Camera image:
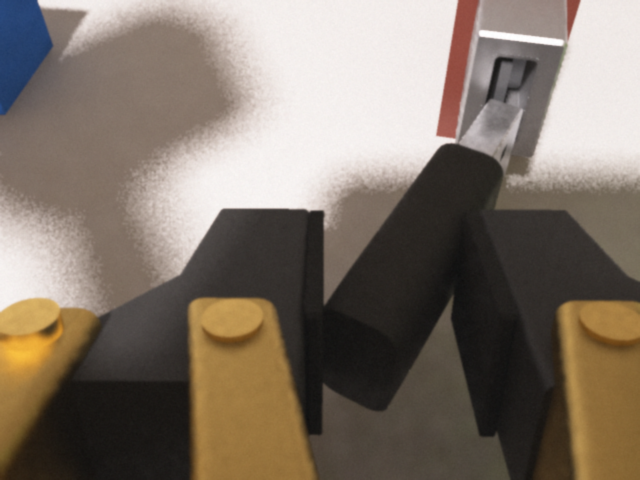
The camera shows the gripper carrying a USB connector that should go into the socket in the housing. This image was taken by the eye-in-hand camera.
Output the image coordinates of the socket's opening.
(506, 100)

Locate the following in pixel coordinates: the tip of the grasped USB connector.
(497, 139)

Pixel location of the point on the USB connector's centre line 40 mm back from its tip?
(357, 357)

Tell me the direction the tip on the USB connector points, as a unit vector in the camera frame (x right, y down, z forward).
[0.50, -0.63, 0.60]

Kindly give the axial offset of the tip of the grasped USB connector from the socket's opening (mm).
1.0 mm

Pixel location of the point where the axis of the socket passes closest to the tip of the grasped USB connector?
(505, 105)

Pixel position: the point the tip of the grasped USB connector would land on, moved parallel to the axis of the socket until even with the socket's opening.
(497, 135)

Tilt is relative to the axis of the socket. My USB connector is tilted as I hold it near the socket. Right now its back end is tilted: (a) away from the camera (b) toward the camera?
b

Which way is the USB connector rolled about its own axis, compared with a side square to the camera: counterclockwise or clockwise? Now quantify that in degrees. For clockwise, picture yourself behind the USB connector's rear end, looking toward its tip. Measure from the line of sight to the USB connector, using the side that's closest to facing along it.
counterclockwise, 15°

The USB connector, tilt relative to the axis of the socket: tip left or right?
right

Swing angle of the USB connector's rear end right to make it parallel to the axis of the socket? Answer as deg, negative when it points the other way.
17

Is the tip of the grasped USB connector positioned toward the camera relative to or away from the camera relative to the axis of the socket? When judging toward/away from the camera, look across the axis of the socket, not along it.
away

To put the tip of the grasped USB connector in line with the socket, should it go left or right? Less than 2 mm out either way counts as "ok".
ok

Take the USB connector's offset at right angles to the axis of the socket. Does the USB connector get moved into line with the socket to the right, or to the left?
right

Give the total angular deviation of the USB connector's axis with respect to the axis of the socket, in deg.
17°
